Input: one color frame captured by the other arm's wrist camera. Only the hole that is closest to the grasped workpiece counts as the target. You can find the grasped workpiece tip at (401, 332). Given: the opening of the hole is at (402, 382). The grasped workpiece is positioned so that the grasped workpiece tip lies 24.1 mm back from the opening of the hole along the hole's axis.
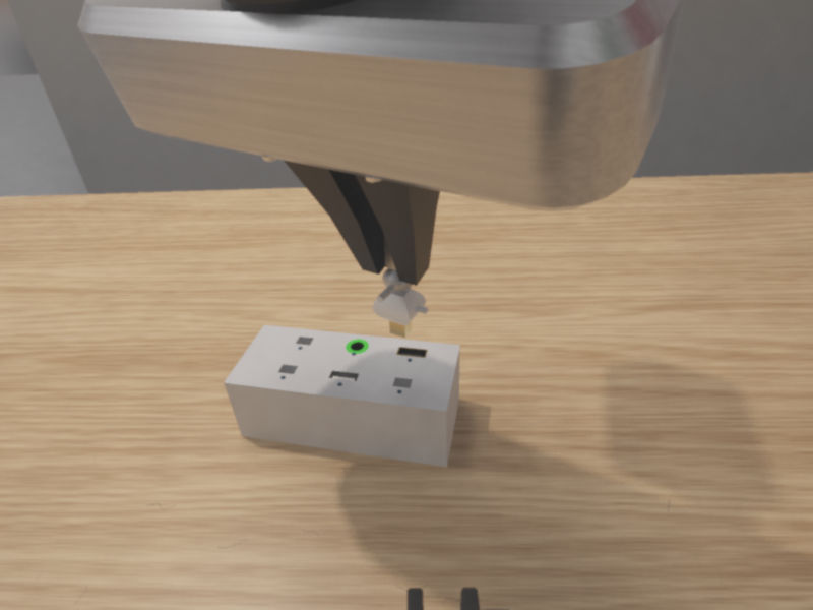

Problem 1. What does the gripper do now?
Twist the grasped workpiece 17.9° counterclockwise, as seen from its top. Move the grasped workpiece 0.8 mm left and 3.4 mm closer to the camera. Then guide it straight in.
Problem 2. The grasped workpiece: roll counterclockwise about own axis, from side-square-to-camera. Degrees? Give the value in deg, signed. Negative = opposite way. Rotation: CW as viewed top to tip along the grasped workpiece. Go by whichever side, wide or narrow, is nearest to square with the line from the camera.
-32.8
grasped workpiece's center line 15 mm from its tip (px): (399, 301)
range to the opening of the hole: 22.1 cm
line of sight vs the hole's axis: 46.2°
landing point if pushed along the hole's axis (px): (404, 377)
